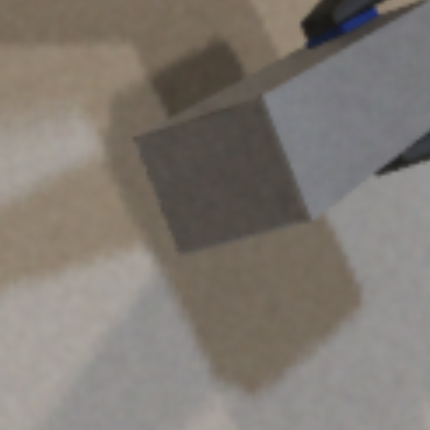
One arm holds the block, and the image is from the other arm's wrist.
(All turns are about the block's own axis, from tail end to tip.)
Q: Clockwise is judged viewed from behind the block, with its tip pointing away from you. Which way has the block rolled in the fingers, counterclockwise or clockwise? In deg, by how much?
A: 4.5 deg counterclockwise
